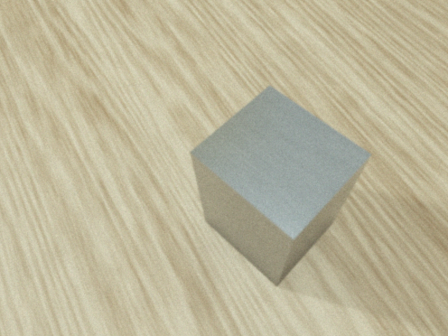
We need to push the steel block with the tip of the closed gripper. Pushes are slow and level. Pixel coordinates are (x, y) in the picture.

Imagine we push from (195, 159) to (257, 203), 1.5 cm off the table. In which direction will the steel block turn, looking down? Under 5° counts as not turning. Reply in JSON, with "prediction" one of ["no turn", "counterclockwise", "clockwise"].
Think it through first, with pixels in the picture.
In the picture, it goes mostly right.
The center of mass is at (273, 194). Projected to the push's height, it's at (270, 211).
The push's line passes through the center of mass.
Pushing right, through the center of mass, slides it with almost no turn.
Answer: {"prediction": "no turn"}
